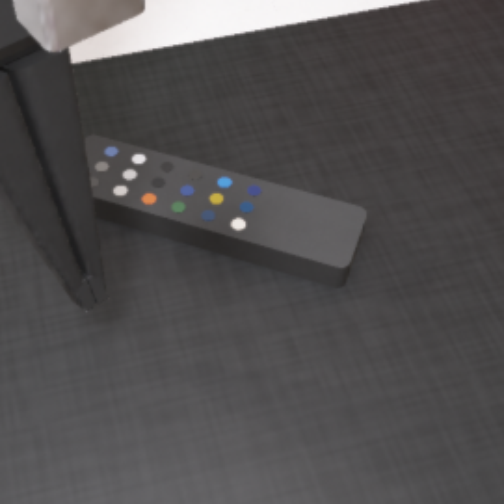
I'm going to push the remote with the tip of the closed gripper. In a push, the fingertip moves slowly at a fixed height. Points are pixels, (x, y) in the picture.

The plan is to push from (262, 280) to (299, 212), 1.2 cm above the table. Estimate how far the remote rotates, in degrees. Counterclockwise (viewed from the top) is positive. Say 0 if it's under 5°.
26
